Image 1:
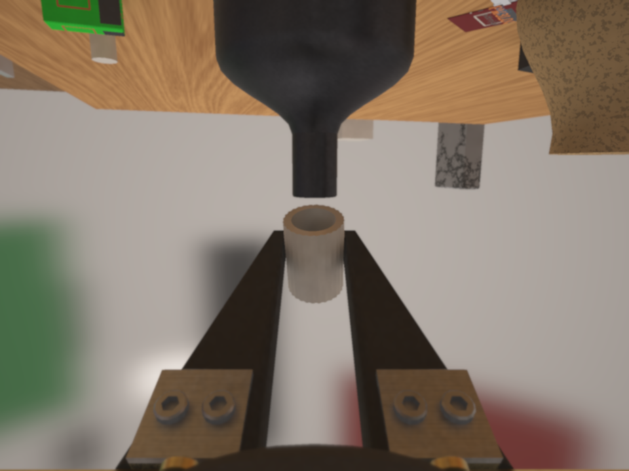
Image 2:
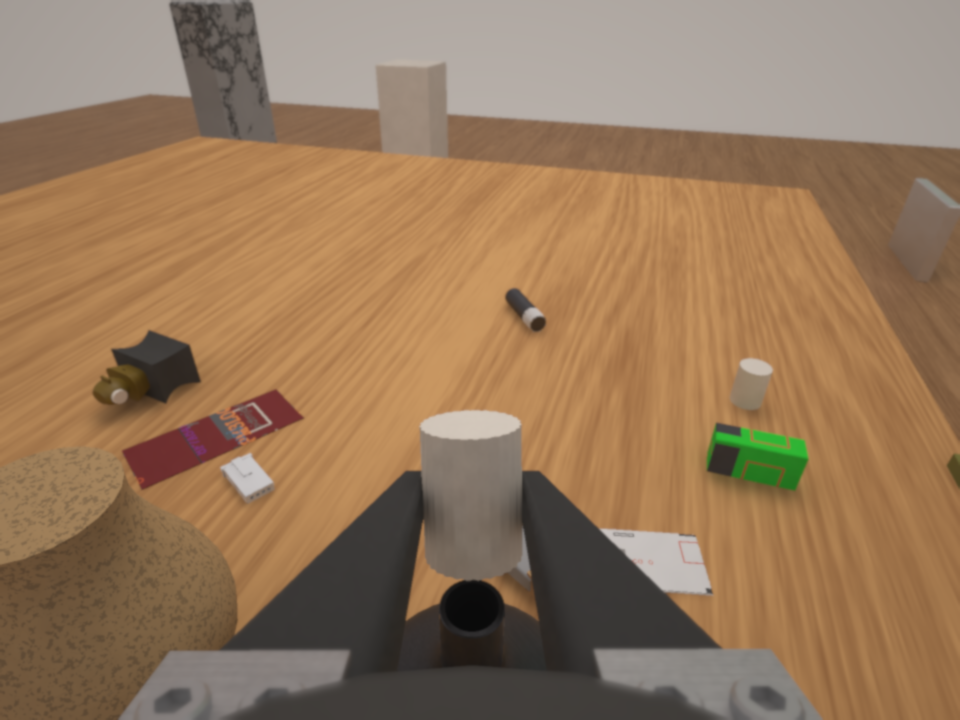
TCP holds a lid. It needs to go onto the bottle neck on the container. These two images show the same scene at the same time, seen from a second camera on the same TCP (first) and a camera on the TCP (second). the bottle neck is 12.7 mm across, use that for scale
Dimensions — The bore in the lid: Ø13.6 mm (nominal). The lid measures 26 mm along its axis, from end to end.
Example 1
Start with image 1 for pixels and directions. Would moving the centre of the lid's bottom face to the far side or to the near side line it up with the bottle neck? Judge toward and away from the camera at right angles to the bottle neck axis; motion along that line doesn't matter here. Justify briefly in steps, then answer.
Image 1: leading end at [313, 219], bottle neck at [314, 196]
Image 2: leading end at [473, 553], bottle neck at [472, 606]
Let g be the gap along the axis, d the offset away from image 1's camera, and s the offset to the right in image 1
s ≈ -0.3 mm
In image 1 it looks 6.9 mm out along the axis: 1.0 g - 0.08 d = 6.9
In image 2 it looks 9.4 mm out along the axis: 0.56 g + 0.83 d = 9.4
Solving: g = 7.4 mm, d = 6.3 mm
=> near side

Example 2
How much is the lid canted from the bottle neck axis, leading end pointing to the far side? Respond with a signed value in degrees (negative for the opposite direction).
-23

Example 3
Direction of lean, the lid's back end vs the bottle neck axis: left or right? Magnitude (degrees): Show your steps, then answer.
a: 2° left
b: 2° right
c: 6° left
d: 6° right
Leading end at [313, 219]
20 mm back along its center line: [315, 270]
If it were straight, that would be at [313, 282]
The difference has a component of 1.7 px right
At about 3.09 px/mm, that's 1.7 / 3.09 = 0.6 mm
Its back end leans asin(0.6 / 20) = 2° that way, so its leading end points left
=> b
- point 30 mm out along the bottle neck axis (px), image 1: [314, 296]
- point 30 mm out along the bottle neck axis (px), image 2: [472, 494]
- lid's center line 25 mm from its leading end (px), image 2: [470, 429]
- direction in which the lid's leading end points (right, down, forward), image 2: [0.02, 0.98, 0.18]
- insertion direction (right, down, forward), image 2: [-0.01, 0.84, 0.54]
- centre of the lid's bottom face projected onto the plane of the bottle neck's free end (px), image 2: [473, 578]
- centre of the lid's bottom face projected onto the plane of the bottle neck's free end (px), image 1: [313, 194]

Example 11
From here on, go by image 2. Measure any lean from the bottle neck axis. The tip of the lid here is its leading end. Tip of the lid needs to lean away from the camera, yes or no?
Yes

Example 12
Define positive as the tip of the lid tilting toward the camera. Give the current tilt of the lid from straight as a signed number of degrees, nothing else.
23

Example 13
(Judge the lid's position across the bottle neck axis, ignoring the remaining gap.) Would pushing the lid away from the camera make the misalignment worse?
Yes
